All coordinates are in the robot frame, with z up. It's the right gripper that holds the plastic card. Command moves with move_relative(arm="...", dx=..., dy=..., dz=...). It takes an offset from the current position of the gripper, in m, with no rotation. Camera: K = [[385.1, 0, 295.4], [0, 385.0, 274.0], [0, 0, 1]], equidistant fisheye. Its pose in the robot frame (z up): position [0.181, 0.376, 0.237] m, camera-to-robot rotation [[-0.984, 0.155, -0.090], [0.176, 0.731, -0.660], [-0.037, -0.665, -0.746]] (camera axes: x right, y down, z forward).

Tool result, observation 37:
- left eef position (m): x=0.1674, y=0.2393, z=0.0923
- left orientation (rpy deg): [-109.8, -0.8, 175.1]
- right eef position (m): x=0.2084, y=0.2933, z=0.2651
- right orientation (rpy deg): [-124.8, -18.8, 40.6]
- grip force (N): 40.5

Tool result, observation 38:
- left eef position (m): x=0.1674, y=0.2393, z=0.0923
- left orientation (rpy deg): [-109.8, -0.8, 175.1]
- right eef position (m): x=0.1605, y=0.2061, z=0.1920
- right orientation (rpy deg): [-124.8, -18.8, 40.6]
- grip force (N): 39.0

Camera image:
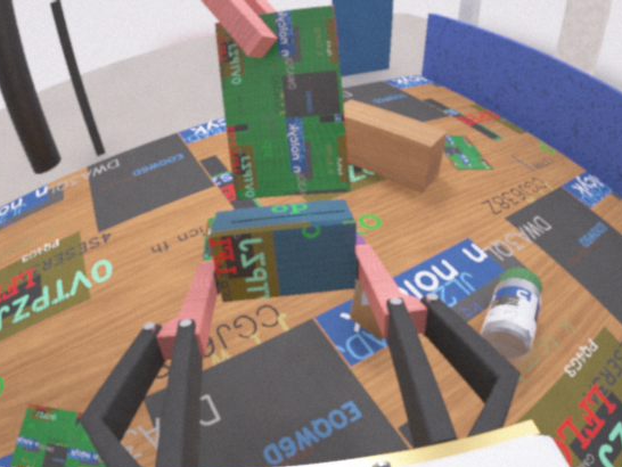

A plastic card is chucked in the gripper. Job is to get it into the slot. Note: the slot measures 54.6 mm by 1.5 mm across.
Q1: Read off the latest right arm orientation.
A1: [-124.8, -18.8, 40.6]
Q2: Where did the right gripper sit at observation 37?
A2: x=0.2084, y=0.2933, z=0.2651
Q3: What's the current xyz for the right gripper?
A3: x=0.1605, y=0.2061, z=0.1920
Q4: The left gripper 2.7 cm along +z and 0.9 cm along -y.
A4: move_relative(arm="left", dx=0.0000, dy=-0.0090, dz=0.0270)
